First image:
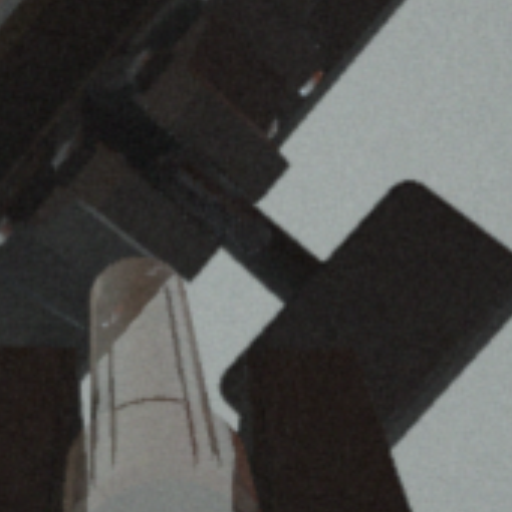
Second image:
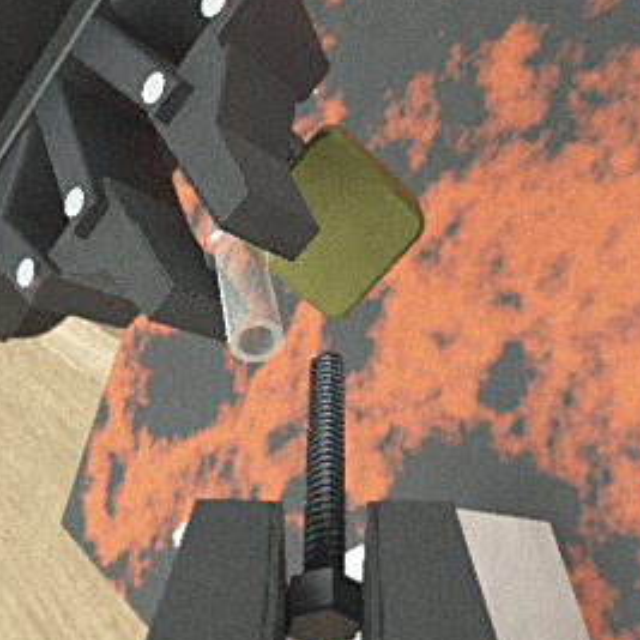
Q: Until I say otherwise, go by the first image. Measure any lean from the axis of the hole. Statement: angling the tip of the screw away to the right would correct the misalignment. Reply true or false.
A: false
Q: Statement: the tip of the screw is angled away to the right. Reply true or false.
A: true
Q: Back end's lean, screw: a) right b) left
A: b
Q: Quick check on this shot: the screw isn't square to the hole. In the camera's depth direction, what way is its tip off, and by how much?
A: Toward the camera, 6°
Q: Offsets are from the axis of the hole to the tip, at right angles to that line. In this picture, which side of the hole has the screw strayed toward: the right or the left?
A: It has strayed toward the right.
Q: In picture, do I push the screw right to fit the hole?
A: No
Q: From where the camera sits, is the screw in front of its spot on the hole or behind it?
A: behind
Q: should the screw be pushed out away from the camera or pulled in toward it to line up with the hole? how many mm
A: pulled in toward the camera, 5.5 mm
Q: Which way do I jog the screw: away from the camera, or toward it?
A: toward
